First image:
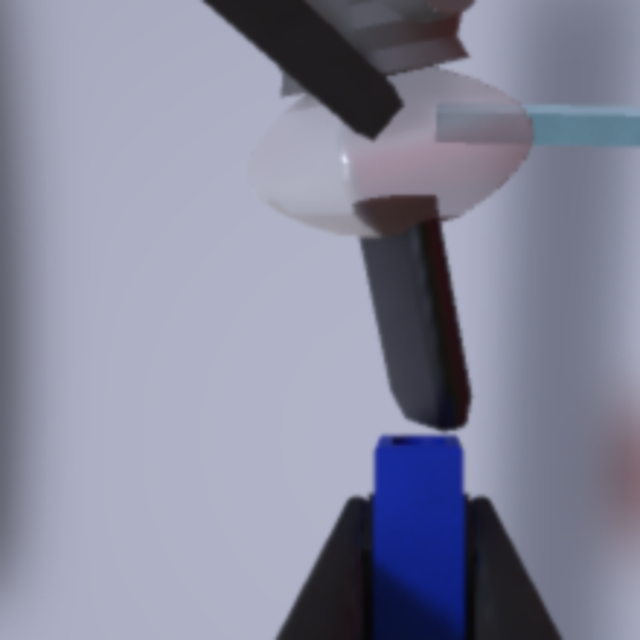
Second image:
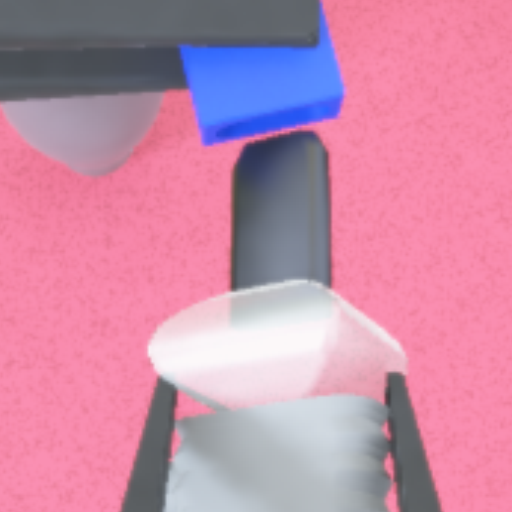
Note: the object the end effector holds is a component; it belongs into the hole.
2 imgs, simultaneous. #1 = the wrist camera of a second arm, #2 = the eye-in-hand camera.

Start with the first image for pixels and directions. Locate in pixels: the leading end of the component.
[435, 420]
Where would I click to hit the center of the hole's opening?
[418, 440]
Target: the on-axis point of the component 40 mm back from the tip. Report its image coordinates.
[368, 75]
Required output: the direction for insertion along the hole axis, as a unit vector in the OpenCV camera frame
[0.00, 1.00, 0.07]
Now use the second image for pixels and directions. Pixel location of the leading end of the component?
[280, 141]
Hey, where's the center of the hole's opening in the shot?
[273, 122]
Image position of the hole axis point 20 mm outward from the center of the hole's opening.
[307, 259]
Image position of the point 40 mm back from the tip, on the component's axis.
[280, 421]
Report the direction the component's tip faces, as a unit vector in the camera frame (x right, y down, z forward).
[0.00, -0.90, 0.43]
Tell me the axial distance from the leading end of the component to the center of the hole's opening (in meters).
0.0023 m
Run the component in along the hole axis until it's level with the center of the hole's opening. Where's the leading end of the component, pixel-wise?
[276, 125]
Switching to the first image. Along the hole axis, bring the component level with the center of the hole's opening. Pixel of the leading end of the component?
[435, 439]
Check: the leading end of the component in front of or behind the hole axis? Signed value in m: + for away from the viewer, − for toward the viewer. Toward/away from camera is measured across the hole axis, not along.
+0.0006
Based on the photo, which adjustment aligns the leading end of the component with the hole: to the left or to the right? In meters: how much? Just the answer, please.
Left, 0.0019 m
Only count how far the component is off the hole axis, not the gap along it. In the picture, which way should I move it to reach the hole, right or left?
left
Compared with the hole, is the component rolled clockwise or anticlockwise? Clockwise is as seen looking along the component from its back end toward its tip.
Anticlockwise
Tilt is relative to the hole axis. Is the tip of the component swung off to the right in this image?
Yes.
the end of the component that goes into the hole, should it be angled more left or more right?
left
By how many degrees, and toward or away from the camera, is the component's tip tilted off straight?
14 degrees, away from the camera.
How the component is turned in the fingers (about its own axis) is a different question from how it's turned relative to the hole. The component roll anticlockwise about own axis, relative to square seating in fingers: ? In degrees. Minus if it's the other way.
+27
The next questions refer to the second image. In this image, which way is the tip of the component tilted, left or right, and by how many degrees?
Right, 12 degrees
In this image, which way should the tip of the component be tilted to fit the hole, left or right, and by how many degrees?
Left, 12 degrees
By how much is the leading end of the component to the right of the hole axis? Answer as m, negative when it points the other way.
+0.0003
